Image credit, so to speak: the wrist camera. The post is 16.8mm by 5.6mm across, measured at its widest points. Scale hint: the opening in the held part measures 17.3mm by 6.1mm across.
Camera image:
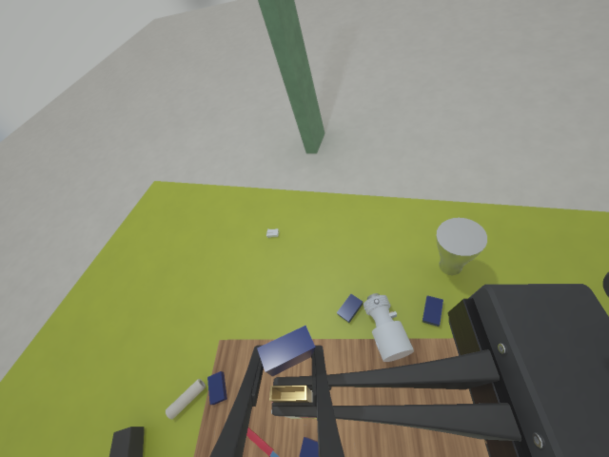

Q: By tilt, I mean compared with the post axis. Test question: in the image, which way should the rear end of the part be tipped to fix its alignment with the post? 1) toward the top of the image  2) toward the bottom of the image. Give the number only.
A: 1
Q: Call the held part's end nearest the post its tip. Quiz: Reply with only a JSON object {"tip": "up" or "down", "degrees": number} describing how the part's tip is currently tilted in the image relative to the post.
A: {"tip": "up", "degrees": 6}
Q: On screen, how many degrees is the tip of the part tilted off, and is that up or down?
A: 6°, up
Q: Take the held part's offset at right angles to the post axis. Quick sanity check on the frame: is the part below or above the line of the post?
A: Above
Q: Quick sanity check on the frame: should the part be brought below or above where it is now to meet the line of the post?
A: Below
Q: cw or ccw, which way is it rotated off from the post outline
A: ccw
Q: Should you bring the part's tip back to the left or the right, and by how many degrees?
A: The right, 8°
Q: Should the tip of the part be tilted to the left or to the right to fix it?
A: The tip should be tilted to the right.
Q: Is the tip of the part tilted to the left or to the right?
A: The tip is tilted to the left.
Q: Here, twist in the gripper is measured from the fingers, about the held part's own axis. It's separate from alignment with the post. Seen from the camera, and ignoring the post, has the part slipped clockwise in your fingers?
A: No
